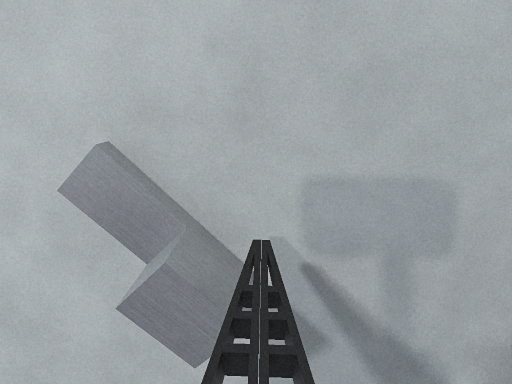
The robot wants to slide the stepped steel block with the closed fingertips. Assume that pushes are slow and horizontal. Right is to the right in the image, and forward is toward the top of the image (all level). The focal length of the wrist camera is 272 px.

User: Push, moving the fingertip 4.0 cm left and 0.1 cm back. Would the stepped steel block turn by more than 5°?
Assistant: Yes.

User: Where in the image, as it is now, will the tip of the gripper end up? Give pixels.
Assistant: [177, 243]

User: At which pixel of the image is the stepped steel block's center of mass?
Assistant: [177, 265]
